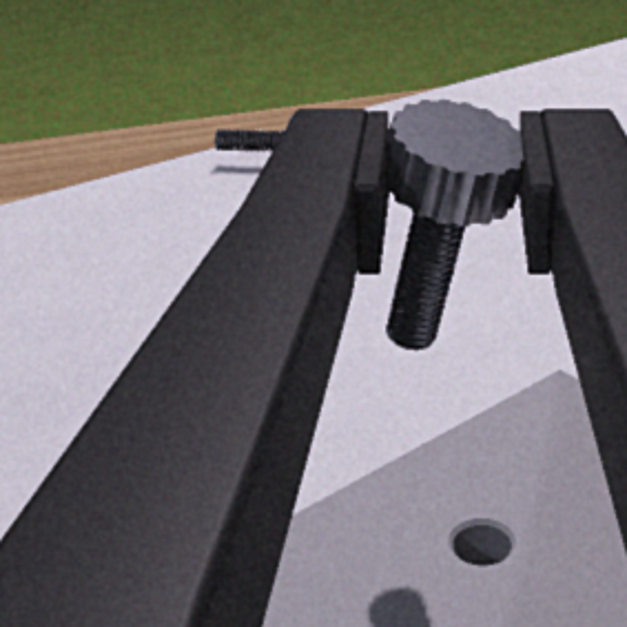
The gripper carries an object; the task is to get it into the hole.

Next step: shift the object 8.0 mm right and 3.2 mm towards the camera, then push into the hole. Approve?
No. Swing the object's back end 12° left and 11° away from the camera, pivoting on its tip. Then make that move, and guide it straight in.
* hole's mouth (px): [482, 541]
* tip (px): [410, 333]
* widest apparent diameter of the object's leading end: 52 px
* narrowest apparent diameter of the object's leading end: 35 px
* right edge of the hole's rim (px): [511, 541]
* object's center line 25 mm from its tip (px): [458, 143]
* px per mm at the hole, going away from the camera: 6.2
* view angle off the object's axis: 50°
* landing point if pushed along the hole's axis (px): [412, 522]
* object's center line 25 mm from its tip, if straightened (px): [408, 119]
